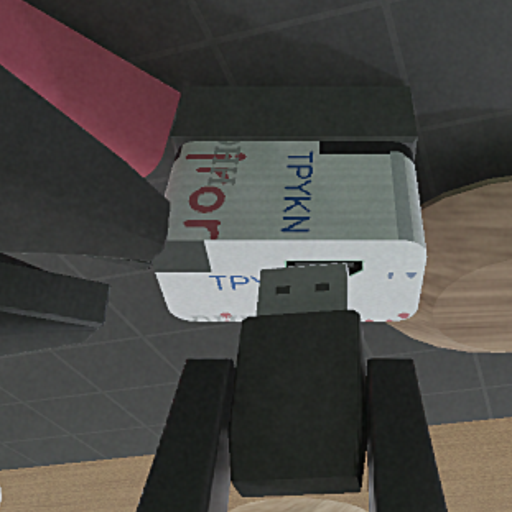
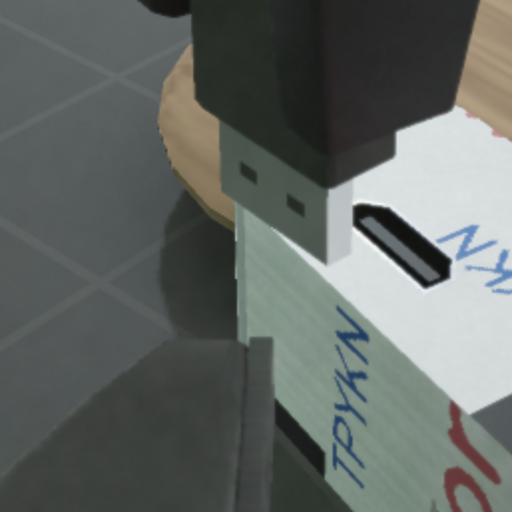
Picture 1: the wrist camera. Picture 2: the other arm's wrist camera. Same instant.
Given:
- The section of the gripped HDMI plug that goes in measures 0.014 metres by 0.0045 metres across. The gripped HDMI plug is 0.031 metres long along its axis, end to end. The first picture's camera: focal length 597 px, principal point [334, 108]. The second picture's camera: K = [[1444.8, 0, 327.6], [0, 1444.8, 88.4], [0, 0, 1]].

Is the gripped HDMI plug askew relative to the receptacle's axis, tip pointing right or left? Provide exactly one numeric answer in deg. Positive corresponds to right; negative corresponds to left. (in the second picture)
0
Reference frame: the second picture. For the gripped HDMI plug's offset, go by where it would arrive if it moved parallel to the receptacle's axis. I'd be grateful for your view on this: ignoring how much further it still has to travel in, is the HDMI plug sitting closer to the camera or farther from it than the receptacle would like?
closer
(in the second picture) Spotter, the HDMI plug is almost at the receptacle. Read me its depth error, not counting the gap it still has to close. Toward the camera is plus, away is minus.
+10 mm
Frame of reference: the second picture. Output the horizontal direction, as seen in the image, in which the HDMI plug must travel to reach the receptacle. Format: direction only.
right
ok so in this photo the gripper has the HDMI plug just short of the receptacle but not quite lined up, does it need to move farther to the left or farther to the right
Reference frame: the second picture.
farther to the right
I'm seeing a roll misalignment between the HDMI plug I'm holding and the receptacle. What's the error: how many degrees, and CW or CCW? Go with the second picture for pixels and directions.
7° CCW
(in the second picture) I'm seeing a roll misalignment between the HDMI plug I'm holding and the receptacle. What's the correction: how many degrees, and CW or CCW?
7° CW
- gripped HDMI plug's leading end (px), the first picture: [305, 272]
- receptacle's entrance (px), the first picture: [324, 268]
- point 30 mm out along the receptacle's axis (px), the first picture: [321, 437]
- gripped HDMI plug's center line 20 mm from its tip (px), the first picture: [300, 398]
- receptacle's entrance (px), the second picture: [399, 241]
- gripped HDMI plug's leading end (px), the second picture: [292, 219]
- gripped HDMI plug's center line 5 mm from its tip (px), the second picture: [292, 171]
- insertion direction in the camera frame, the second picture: [-0.01, 0.85, 0.52]
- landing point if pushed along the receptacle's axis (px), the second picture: [292, 309]
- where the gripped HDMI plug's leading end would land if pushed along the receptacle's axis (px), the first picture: [307, 223]
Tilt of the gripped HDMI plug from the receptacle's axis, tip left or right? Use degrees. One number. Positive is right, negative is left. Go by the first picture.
0
